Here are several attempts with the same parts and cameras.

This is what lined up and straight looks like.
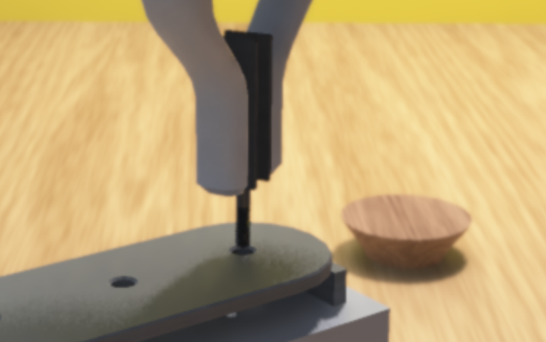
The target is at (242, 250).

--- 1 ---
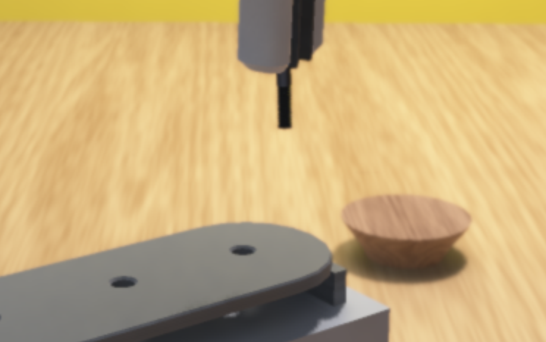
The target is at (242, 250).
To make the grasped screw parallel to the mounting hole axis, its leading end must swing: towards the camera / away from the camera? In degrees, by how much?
away, 4°

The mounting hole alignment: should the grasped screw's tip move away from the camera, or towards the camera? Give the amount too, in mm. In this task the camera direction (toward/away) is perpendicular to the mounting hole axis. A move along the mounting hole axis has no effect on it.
towards, 0.2 mm
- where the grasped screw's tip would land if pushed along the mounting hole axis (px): (283, 249)
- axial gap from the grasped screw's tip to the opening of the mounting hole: 24.1 mm

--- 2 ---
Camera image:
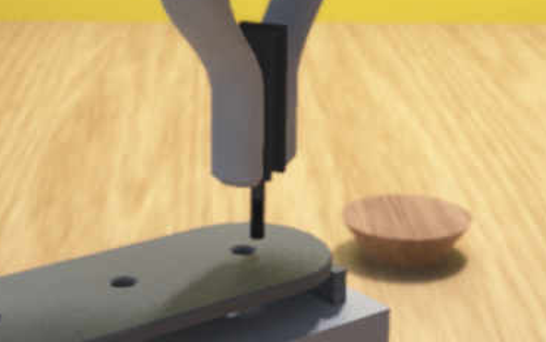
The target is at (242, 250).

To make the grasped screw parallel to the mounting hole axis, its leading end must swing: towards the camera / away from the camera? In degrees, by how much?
0°

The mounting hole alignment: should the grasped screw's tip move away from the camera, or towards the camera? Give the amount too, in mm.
away, 0.7 mm
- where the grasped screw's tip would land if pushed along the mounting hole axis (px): (257, 251)
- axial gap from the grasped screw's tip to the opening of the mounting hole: 2.8 mm

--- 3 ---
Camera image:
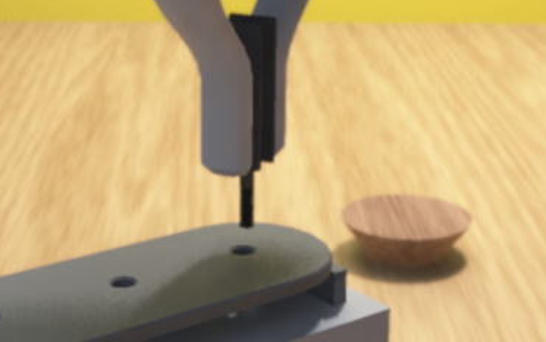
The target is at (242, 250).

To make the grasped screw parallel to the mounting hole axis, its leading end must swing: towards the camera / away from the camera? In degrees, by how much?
0°

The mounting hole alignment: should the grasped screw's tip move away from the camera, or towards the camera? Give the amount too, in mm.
towards, 3.6 mm
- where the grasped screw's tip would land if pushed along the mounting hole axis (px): (246, 243)
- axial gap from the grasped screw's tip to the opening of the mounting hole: 3.4 mm

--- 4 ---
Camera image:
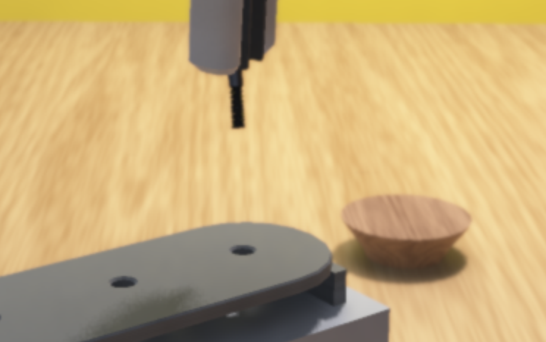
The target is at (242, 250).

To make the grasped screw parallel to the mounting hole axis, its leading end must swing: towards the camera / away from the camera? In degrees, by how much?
away, 11°

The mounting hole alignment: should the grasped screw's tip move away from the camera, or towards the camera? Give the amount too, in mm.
towards, 2.5 mm
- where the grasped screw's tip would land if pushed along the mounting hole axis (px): (238, 245)
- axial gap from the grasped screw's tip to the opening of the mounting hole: 23.3 mm

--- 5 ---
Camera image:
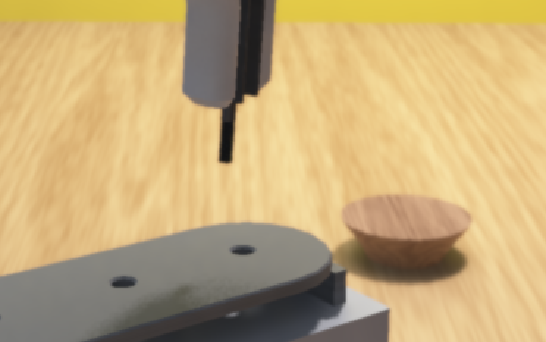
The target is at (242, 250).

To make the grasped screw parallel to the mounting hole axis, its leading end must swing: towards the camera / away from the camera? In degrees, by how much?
away, 1°

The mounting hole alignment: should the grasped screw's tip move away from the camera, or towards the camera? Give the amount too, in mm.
away, 1.0 mm
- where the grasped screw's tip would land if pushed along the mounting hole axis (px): (225, 252)
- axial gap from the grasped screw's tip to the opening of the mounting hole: 17.8 mm

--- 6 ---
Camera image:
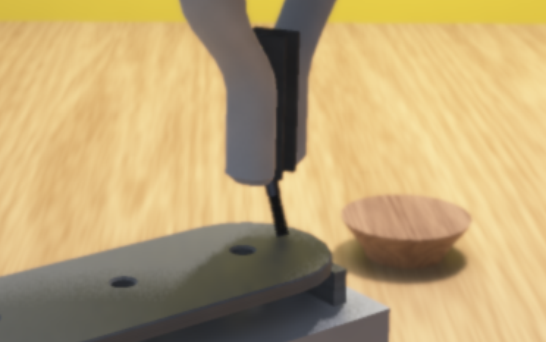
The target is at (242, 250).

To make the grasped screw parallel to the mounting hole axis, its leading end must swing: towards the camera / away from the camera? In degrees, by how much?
away, 14°

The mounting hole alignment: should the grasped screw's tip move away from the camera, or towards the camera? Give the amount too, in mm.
towards, 6.3 mm
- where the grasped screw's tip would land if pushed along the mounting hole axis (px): (282, 238)
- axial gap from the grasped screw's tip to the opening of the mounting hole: 0.6 mm

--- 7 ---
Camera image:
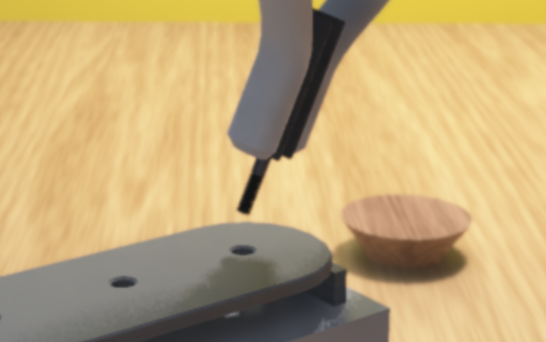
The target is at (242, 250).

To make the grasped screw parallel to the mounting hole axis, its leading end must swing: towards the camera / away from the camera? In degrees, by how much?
away, 4°

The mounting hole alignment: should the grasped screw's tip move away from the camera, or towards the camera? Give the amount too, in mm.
towards, 1.6 mm
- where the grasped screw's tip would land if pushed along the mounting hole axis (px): (242, 246)
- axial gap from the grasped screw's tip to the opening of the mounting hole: 7.0 mm
